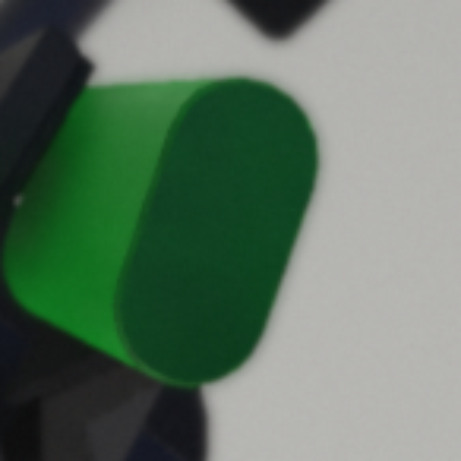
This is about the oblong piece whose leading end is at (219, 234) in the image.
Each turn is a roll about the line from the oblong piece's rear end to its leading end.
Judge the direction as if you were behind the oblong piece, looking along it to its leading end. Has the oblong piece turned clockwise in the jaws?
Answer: yes
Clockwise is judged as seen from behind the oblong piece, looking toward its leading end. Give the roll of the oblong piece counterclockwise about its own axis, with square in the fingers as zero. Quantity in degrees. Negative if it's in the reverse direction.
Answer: -19
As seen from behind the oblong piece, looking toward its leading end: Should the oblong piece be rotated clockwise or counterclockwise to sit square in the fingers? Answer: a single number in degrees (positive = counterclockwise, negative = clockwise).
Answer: 19
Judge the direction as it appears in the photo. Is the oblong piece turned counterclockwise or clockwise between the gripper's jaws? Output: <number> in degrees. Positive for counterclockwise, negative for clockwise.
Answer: 19
